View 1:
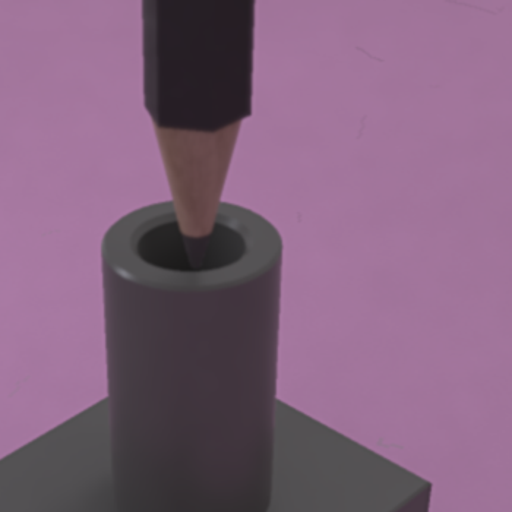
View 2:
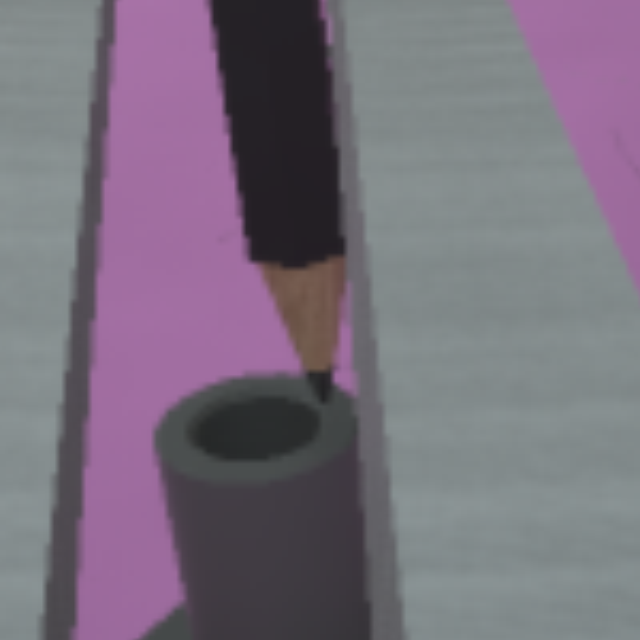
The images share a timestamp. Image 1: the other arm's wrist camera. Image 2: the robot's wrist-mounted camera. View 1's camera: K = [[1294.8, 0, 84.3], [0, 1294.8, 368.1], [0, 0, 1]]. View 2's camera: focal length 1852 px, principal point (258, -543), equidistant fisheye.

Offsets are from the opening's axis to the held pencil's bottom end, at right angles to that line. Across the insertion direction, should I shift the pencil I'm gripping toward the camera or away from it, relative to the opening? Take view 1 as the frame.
I should shift it away from the camera.
